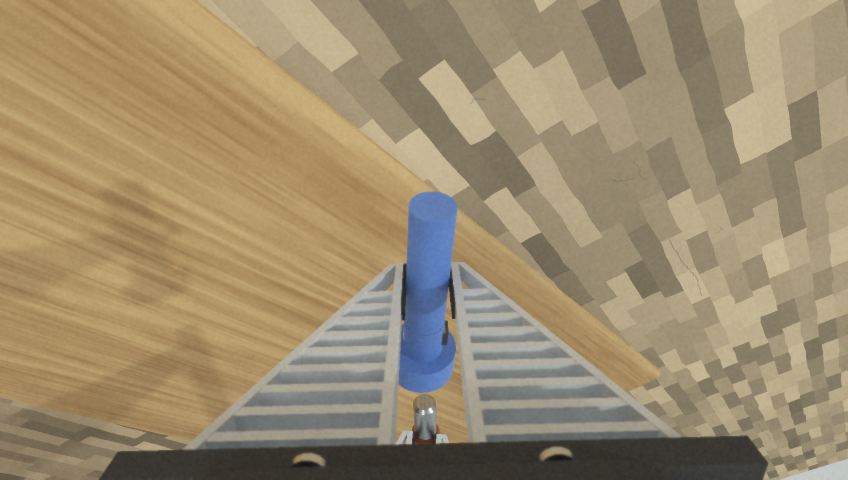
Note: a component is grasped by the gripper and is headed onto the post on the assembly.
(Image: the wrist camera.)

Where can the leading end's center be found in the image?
[421, 364]
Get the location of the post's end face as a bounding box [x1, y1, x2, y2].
[416, 395, 432, 410]
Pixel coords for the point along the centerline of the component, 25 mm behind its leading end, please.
[425, 314]
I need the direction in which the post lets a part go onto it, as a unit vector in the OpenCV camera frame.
[0.02, 0.75, 0.66]
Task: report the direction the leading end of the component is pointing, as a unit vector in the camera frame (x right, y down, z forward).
[-0.05, 0.74, 0.67]
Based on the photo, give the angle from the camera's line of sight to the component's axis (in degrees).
34
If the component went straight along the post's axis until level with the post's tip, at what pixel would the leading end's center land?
[423, 412]
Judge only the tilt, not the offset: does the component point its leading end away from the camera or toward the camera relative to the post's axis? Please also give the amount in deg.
1° away
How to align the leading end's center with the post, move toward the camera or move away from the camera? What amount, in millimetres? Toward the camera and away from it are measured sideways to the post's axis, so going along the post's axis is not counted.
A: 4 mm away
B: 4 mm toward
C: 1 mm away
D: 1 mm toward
A
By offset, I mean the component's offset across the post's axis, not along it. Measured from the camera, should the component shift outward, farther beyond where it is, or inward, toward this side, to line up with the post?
Outward
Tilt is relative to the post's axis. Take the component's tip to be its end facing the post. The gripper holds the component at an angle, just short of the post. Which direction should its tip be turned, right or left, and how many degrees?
Right, 4 degrees
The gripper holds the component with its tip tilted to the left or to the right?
The tip is tilted to the left.
